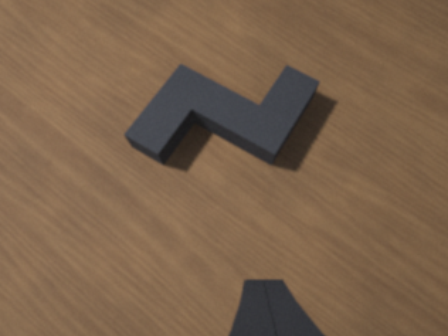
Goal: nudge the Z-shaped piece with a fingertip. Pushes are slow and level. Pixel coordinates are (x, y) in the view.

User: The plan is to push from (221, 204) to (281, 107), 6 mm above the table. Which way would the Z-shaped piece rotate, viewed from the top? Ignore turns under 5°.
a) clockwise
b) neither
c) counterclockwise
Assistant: c
